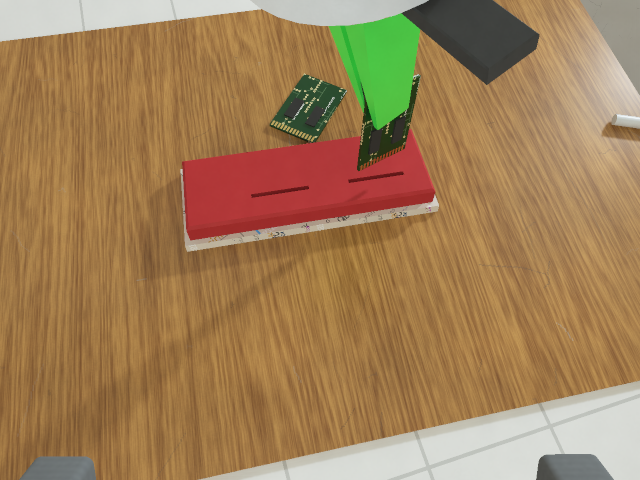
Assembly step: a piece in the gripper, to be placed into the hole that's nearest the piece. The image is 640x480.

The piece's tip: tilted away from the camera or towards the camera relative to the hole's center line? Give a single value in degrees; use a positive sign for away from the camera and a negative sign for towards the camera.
-3.9
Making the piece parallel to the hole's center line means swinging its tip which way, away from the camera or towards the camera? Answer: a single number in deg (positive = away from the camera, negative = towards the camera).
3.9
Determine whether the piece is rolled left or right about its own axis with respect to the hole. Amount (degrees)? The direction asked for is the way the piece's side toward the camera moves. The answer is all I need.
Right, 23.0°
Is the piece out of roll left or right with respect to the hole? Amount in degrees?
Right, 23.0°
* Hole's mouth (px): [376, 177]
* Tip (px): [381, 159]
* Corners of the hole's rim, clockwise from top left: [347, 179], [403, 171], [404, 174], [348, 183]
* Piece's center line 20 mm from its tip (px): [386, 129]
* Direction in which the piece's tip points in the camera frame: [-0.03, 0.58, 0.82]
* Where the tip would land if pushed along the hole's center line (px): [378, 176]
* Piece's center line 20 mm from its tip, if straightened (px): [385, 131]
